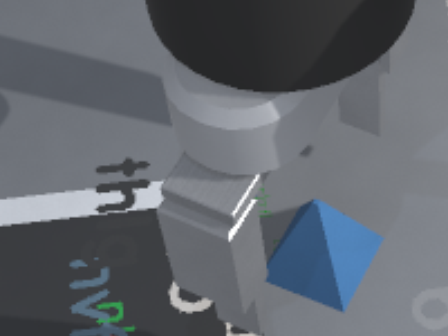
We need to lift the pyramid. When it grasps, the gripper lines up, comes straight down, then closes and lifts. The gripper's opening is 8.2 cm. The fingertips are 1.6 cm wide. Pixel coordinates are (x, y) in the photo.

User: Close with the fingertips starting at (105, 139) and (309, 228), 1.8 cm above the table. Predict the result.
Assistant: A finger hits the pyramid on the way in.
